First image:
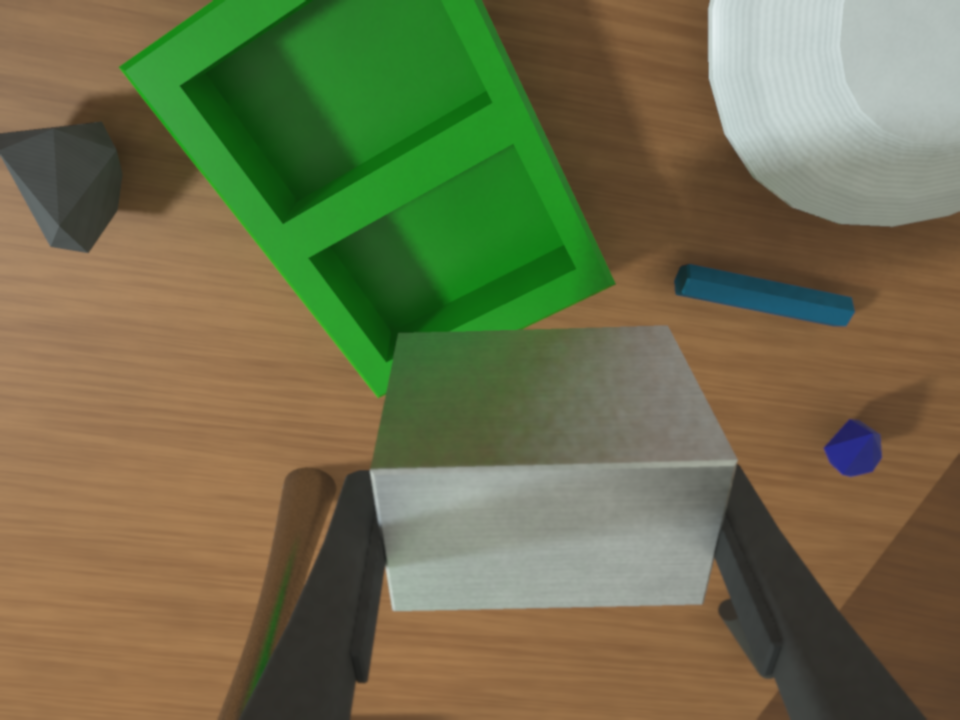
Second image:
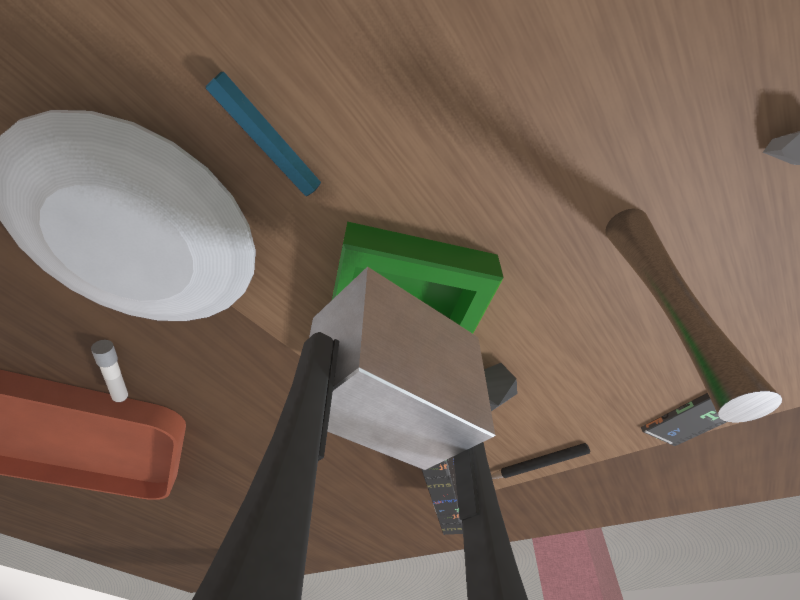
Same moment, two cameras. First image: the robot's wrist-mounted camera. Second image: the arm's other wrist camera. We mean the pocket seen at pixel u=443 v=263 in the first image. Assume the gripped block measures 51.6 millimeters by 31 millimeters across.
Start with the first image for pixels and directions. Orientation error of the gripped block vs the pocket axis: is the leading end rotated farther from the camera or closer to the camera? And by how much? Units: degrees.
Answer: Farther, 1°

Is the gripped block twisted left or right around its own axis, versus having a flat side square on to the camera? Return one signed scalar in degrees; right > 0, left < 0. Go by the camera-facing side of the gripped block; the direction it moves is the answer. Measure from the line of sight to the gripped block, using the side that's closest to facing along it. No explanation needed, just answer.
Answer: +7

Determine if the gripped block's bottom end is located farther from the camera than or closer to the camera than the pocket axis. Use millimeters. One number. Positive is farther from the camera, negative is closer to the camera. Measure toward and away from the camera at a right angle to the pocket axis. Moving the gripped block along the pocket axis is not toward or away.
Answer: +15.3

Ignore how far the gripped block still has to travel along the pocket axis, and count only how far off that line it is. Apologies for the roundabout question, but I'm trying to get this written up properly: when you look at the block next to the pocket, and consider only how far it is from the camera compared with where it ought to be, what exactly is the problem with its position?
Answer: It's too far from the camera

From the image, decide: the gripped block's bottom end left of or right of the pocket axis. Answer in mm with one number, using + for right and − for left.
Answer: +17.1

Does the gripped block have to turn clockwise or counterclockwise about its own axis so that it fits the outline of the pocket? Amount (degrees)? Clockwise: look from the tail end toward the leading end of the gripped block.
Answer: Counterclockwise, 27°

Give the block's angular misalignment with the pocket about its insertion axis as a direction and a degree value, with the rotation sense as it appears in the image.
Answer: clockwise 27 deg

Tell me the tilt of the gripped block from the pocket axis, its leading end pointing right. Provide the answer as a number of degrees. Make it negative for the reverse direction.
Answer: +1

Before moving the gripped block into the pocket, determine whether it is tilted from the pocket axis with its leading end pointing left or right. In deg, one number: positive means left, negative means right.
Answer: -1
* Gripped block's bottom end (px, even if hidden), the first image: (531, 393)
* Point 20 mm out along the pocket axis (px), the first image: (442, 302)
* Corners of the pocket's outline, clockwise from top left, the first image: (308, 258), (513, 143), (576, 268), (386, 362)
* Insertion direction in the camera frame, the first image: [-0.03, -0.54, 0.84]
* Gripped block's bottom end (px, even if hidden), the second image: (397, 326)
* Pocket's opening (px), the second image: (407, 306)
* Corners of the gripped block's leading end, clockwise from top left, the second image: (315, 316), (367, 267), (476, 336), (420, 372)
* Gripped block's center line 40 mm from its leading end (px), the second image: (397, 428)
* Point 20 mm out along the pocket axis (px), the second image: (407, 339)
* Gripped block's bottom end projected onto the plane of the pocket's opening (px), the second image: (399, 267)
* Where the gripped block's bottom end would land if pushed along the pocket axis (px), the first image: (517, 314)

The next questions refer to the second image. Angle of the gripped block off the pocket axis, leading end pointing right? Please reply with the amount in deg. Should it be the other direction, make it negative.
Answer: -1
